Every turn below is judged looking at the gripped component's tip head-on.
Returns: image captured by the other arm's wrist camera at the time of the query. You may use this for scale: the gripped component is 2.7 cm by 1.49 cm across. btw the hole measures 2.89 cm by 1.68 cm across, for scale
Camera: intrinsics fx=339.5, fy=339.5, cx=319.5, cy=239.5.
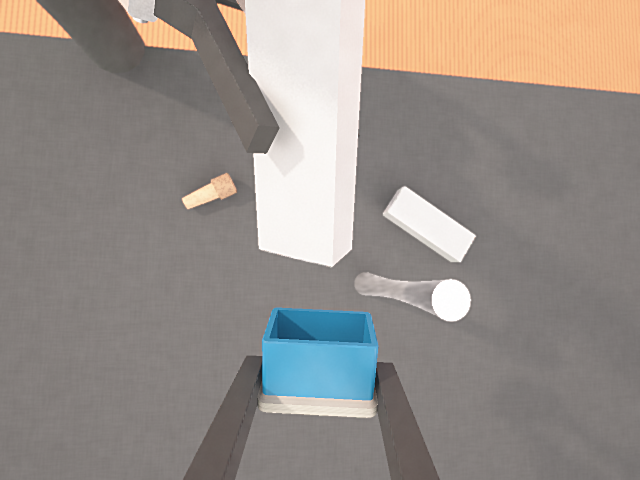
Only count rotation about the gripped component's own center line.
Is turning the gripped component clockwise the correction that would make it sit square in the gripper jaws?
No
